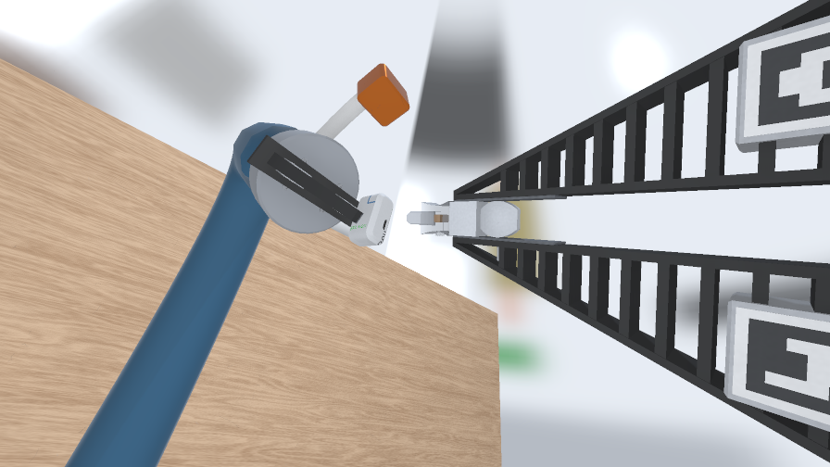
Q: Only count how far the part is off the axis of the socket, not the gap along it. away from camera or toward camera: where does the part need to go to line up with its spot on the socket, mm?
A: away from camera, 19.8 mm

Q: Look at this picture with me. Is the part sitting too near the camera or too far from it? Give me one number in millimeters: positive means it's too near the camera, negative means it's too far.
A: +19.8 mm

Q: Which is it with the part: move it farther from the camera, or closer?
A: Move it farther from the camera, 19.8 mm.

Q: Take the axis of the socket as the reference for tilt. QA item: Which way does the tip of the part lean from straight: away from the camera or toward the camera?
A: The tip leans 5° away from the camera.

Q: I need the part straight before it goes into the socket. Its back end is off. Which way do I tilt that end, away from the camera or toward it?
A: Away from the camera.

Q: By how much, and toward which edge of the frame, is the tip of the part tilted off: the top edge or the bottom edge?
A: 7° toward the top edge

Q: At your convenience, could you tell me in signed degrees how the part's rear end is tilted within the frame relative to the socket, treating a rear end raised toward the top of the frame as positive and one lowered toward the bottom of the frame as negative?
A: -7°

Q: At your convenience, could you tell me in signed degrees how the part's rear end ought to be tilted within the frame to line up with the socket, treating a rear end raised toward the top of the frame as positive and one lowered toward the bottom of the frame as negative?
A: +7°

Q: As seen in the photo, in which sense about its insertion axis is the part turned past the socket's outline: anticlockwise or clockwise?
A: anticlockwise

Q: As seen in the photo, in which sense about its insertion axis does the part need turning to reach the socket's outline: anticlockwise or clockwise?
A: clockwise

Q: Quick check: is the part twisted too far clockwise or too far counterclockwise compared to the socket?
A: counterclockwise
